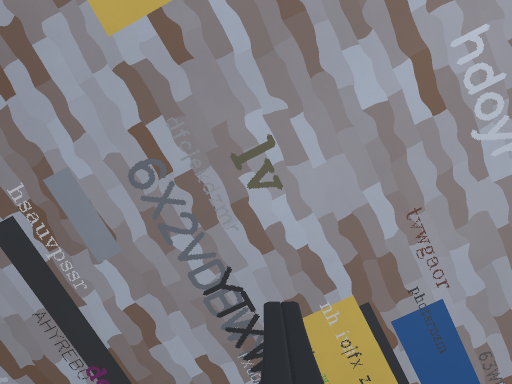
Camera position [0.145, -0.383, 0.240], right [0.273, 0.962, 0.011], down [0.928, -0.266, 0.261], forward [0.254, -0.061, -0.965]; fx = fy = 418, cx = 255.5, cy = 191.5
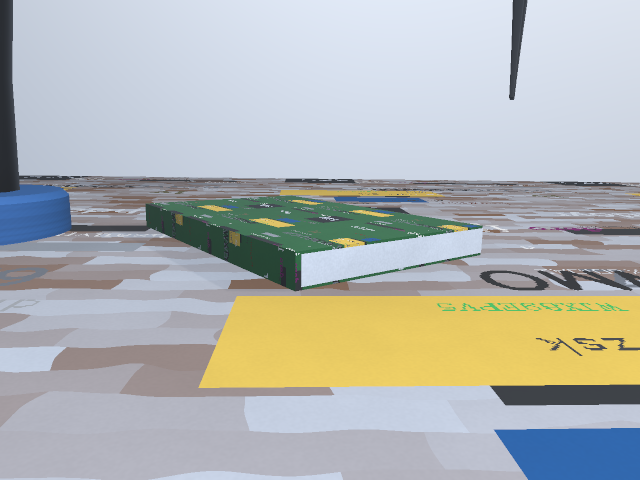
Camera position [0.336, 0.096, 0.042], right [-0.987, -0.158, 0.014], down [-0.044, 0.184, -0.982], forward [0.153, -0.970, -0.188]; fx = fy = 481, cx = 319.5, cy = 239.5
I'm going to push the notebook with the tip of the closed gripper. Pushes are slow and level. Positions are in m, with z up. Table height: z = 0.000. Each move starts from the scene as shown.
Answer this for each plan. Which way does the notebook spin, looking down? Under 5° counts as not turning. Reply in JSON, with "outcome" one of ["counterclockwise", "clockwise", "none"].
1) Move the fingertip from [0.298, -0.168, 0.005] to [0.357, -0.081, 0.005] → {"outcome": "clockwise"}
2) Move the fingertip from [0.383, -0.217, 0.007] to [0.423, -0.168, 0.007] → {"outcome": "counterclockwise"}
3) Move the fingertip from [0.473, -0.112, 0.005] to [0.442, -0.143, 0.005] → {"outcome": "clockwise"}
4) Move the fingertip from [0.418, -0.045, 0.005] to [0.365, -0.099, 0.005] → {"outcome": "counterclockwise"}
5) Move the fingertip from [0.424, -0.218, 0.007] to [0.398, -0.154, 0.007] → {"outcome": "none"}
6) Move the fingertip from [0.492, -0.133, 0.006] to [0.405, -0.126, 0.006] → {"outcome": "clockwise"}
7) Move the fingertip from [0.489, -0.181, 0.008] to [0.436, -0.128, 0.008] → {"outcome": "counterclockwise"}
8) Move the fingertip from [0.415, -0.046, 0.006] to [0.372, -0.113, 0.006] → {"outcome": "counterclockwise"}
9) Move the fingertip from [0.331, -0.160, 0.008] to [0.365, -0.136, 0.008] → {"outcome": "none"}
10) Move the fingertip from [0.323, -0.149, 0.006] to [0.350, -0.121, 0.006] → {"outcome": "clockwise"}
